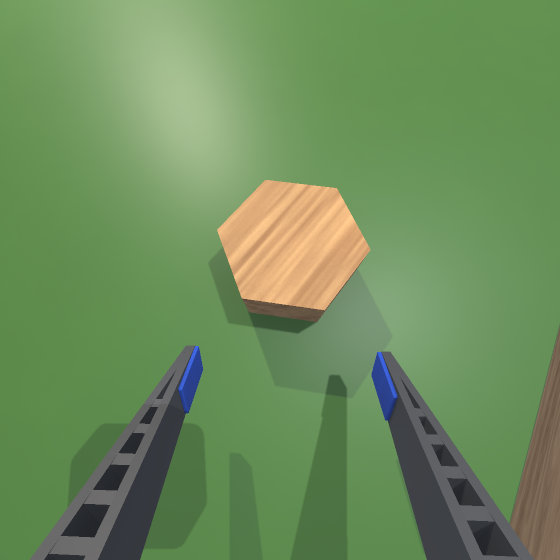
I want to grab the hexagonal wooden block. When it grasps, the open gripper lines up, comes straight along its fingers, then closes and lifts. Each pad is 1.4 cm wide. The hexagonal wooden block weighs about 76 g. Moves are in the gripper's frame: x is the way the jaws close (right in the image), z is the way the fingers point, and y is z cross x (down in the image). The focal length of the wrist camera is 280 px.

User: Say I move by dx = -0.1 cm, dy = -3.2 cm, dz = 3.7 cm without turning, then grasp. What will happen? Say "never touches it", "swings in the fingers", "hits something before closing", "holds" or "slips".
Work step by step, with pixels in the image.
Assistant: Open fingertips: (211, 253) and (364, 257)
Their height above the table: 3.6 cm
Way in: clear.
The fingers overlap it by 0.2 cm from their tips.
They meet a corner or a slope.
That's too steep for friction to hold.
Answer: slips
